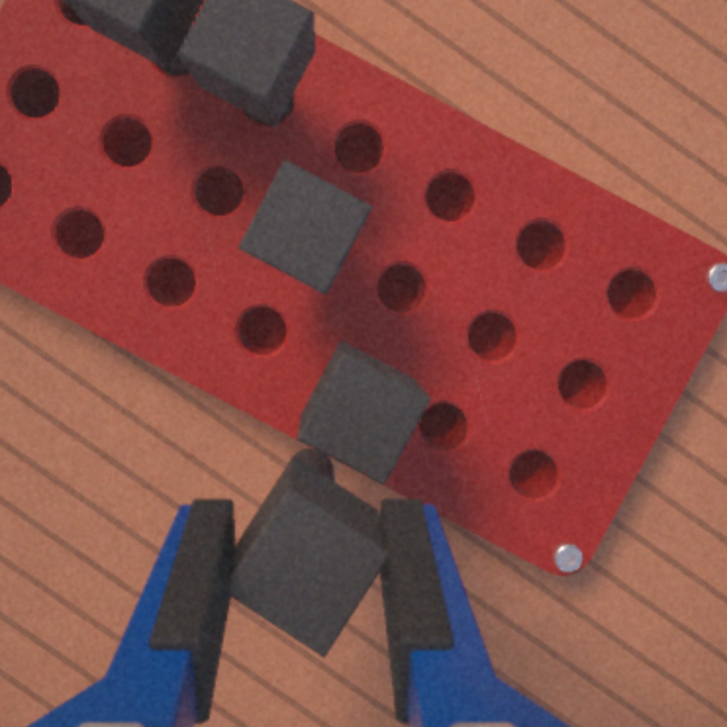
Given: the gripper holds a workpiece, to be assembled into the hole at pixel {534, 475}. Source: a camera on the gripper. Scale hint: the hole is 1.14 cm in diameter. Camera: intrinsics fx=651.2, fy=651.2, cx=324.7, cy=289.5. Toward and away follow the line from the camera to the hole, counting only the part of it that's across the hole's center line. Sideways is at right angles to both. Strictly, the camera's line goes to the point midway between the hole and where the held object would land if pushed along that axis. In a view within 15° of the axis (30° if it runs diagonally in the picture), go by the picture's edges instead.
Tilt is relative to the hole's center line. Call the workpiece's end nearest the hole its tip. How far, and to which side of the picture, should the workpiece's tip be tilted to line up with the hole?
2° to the right
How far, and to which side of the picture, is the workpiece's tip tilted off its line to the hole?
2° to the left
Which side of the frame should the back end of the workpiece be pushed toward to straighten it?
Left
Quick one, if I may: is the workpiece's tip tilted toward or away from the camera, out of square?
Away
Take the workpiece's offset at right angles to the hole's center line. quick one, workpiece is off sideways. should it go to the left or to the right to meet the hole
to the right
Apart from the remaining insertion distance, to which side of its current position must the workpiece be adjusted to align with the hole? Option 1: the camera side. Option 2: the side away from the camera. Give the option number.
2
